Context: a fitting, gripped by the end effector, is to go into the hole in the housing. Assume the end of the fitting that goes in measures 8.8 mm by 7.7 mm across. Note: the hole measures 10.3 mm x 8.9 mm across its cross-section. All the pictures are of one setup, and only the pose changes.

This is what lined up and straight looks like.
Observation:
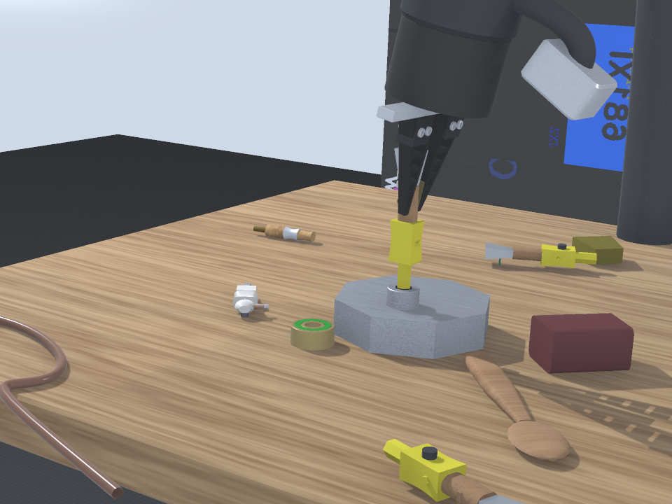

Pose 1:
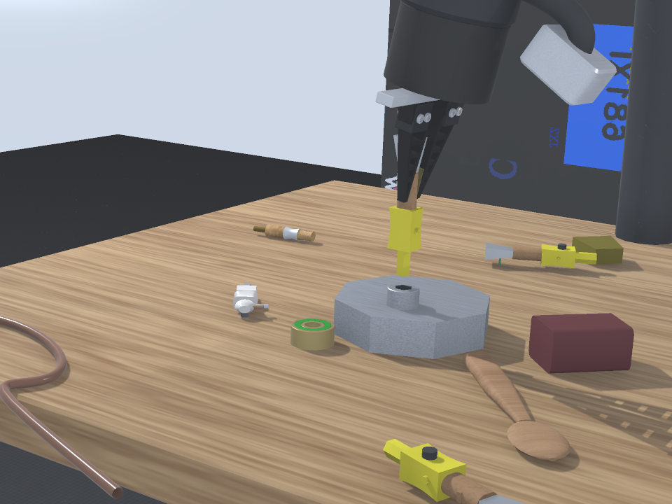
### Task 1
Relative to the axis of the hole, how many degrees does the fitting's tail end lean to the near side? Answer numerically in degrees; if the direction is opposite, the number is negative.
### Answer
0
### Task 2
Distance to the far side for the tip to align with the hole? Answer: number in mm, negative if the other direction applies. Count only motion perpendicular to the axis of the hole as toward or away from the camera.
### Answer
-1.2
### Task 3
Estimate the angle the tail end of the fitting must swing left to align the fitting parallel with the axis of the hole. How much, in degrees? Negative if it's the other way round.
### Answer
0
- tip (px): (402, 274)
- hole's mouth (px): (403, 287)

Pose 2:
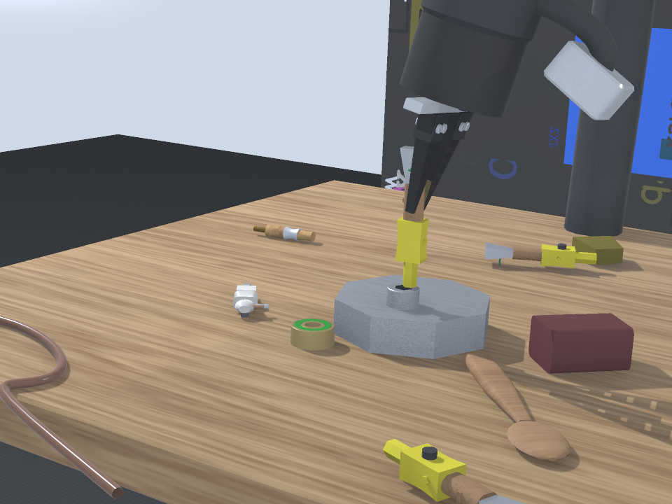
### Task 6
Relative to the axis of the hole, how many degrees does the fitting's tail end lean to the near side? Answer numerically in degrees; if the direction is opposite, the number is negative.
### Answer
0
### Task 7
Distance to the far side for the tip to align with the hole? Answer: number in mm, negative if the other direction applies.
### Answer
-1.6
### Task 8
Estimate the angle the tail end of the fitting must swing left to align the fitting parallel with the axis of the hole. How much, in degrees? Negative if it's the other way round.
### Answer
0
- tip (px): (409, 286)
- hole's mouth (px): (403, 287)

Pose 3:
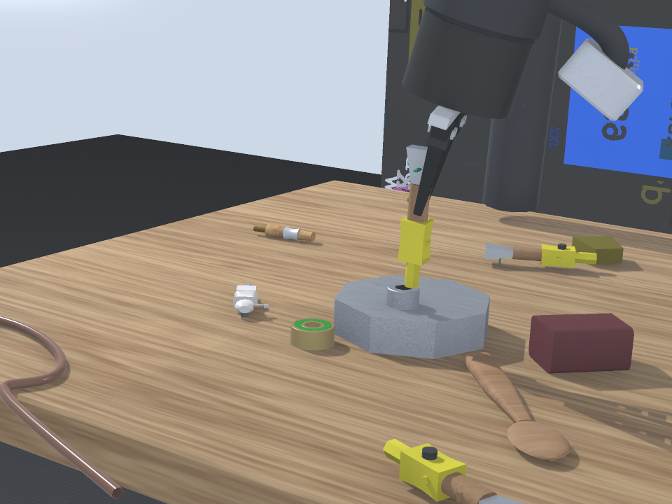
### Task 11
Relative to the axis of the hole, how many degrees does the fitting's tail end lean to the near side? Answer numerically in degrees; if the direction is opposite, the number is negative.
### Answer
3
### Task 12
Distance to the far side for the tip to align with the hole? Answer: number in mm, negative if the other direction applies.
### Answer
7.1
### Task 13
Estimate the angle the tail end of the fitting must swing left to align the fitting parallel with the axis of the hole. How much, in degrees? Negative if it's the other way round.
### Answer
2
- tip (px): (411, 286)
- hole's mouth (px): (403, 287)
